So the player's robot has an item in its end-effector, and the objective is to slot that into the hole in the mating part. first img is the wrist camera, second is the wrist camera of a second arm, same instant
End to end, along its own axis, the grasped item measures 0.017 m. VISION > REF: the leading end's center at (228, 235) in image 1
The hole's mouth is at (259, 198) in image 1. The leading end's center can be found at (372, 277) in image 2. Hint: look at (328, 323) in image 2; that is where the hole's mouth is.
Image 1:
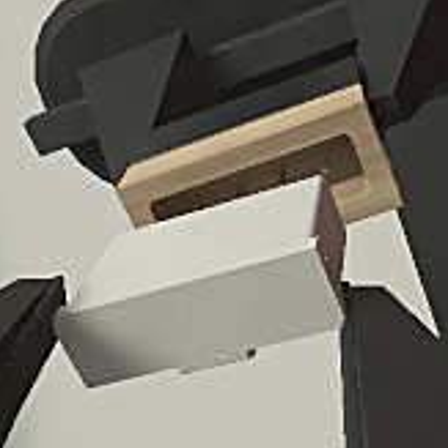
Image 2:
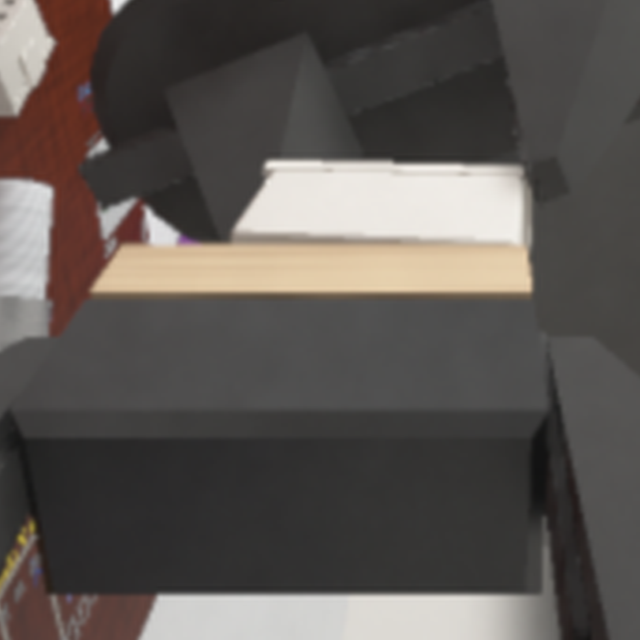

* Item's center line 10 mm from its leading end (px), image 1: (209, 282)
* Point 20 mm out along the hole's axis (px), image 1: (245, 281)
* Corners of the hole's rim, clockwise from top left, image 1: (146, 203), (348, 131), (372, 193), (176, 260)
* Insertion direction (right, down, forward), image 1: [0.02, -0.36, 0.93]
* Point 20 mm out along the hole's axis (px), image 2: (351, 223)
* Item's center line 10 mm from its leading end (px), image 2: (389, 230)
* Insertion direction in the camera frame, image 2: [0.00, 0.37, -0.93]
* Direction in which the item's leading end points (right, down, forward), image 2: [-0.10, 0.37, -0.92]
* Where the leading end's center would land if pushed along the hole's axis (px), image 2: (365, 322)
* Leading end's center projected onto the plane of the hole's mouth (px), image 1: (235, 205)
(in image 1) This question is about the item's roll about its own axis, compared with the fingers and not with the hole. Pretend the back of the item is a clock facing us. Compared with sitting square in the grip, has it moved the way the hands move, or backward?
It has moved backward, 21.3°.
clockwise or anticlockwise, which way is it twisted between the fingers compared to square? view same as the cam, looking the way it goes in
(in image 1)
anticlockwise
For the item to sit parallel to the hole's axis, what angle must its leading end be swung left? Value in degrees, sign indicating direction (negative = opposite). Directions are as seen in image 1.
4.8
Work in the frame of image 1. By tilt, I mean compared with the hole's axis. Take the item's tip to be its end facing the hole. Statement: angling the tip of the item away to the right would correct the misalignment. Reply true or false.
false
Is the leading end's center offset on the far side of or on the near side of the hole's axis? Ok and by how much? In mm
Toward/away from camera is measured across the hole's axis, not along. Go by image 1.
1.7 mm to the far side
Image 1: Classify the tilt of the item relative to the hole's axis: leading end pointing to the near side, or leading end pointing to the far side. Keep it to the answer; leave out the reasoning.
Near side
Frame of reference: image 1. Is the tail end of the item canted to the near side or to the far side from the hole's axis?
Far side
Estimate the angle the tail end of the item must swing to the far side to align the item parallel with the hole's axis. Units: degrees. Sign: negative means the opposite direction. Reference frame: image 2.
1.4
